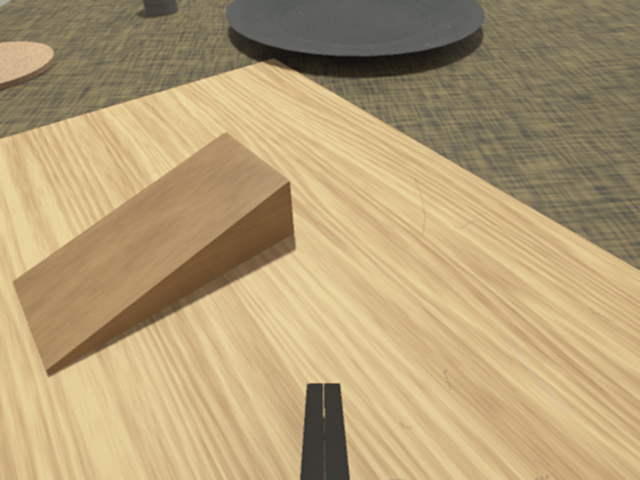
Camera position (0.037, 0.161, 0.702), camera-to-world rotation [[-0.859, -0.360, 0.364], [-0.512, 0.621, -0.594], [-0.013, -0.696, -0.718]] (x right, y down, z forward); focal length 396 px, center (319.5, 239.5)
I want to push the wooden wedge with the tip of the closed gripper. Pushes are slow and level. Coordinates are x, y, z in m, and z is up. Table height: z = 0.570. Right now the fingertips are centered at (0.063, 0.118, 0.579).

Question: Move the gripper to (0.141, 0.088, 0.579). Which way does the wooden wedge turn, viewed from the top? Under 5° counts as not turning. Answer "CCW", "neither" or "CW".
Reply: neither

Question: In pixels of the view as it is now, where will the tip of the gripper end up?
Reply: (202, 247)

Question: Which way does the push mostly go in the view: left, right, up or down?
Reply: up

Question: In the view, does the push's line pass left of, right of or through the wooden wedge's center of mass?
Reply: Through it
